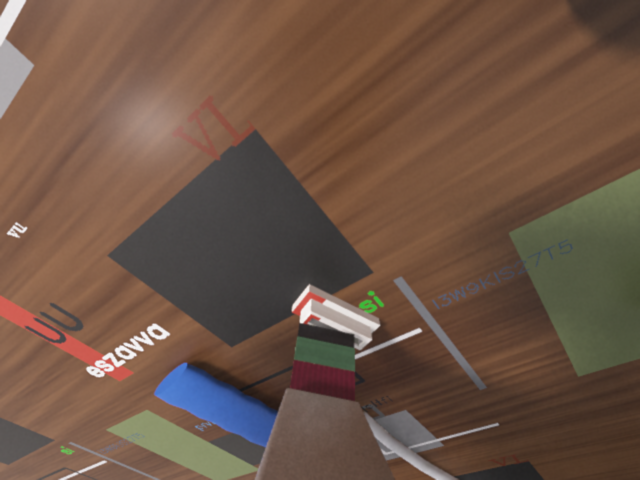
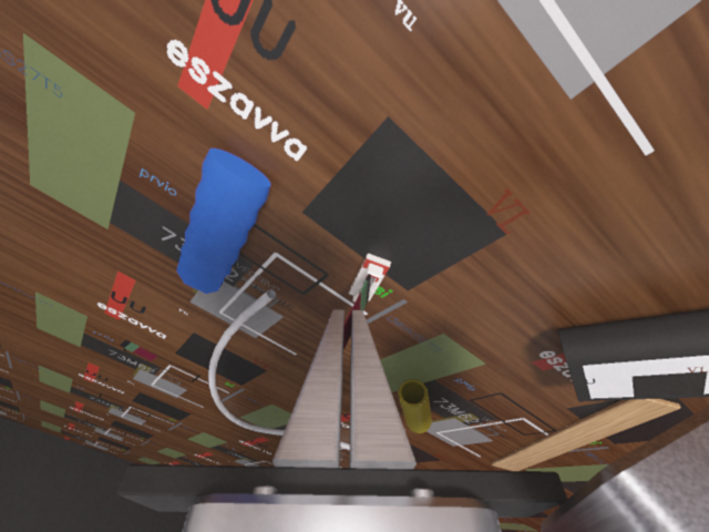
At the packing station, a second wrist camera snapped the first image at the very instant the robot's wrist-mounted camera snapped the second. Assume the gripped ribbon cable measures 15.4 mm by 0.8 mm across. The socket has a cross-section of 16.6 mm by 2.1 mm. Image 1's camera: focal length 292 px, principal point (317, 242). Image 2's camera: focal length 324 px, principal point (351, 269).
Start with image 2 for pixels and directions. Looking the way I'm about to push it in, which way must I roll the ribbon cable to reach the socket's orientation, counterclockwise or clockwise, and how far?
Clockwise, 16°.
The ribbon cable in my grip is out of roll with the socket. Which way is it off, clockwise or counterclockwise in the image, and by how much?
Counterclockwise, by 16°.
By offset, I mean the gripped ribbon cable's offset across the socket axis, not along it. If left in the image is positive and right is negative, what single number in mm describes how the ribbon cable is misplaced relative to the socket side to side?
-1.0 mm
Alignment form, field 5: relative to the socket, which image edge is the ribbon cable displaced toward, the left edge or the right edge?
Right edge
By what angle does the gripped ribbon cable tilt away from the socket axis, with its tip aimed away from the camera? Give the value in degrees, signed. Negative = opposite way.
-1
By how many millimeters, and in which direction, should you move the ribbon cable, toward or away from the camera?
3.2 mm away from the camera
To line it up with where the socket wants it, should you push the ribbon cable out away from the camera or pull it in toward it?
Push out
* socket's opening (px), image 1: (336, 332)
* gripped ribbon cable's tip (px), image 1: (327, 329)
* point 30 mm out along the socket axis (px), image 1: (338, 459)
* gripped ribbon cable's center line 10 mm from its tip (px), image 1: (324, 365)
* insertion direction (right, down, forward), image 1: [0.04, -0.54, 0.84]
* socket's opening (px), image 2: (366, 290)
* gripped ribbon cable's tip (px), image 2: (369, 286)
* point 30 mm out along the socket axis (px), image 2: (351, 355)
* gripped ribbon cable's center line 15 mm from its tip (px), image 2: (354, 315)
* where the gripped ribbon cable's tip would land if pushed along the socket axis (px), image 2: (369, 285)
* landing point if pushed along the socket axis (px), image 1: (327, 327)
